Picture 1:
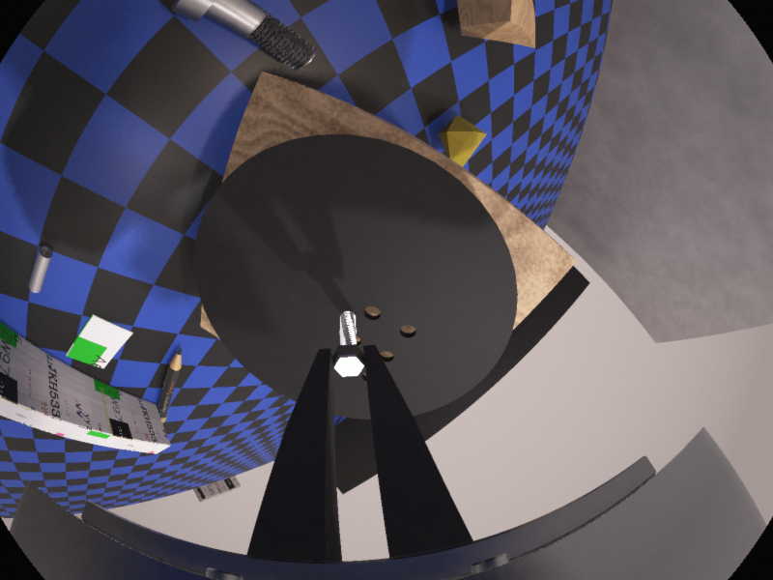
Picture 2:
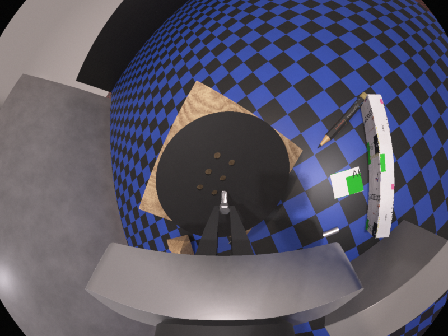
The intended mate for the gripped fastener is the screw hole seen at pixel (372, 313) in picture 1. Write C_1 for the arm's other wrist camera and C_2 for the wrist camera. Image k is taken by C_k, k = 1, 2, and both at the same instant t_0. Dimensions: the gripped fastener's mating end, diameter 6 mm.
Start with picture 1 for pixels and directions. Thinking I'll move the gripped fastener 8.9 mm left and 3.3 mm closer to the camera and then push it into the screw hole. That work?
Not yet. That move goes the wrong way. Tilt the gripped fastener's back end 12° left and 8° farther from the camera, pivoting on its tip. Shift the gripped fastener 8.9 mm right and 3.3 mm closer to the camera. Then push it straight in.
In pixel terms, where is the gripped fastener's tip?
(347, 316)
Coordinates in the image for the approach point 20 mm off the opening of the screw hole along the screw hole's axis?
(363, 348)
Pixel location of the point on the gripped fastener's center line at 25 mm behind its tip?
(348, 359)
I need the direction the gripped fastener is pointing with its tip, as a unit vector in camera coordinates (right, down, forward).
[-0.13, -0.47, 0.87]
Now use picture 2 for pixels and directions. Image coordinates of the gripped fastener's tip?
(224, 193)
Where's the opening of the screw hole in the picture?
(214, 193)
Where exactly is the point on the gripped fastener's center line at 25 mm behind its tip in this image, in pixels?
(224, 208)
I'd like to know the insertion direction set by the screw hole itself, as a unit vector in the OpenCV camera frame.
[-0.24, -0.36, 0.90]
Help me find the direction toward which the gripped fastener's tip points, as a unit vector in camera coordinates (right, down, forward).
[0.00, -0.42, 0.91]
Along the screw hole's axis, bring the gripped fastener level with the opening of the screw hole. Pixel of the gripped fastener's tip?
(223, 191)
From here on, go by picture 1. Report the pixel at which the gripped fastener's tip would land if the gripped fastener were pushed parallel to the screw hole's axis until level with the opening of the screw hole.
(349, 312)
